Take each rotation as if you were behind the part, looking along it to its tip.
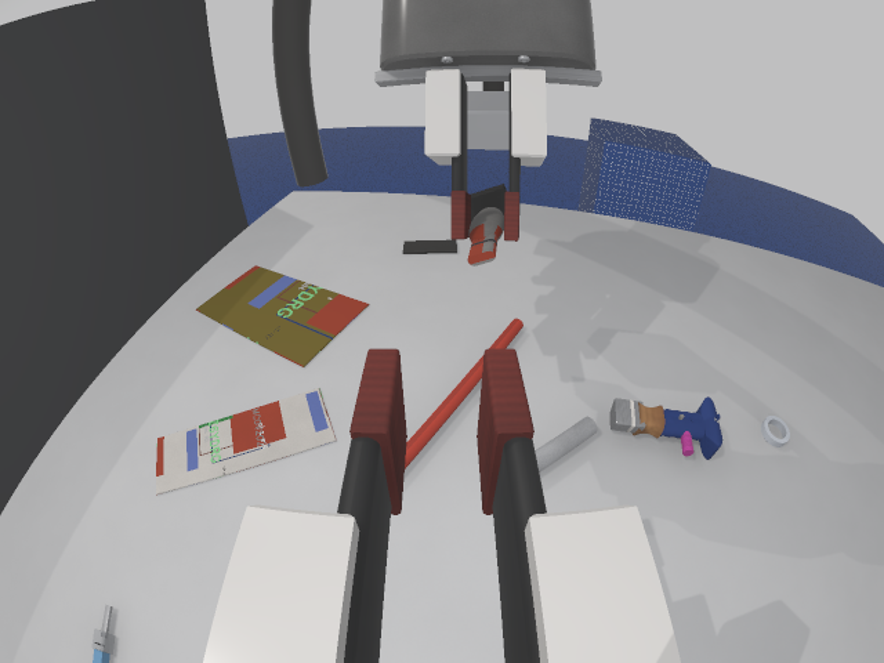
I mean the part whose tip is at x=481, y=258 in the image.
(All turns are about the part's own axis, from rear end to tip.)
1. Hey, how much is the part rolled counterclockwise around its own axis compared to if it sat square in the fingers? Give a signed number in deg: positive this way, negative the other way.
-19.7
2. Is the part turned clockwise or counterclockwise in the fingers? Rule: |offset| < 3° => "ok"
Clockwise
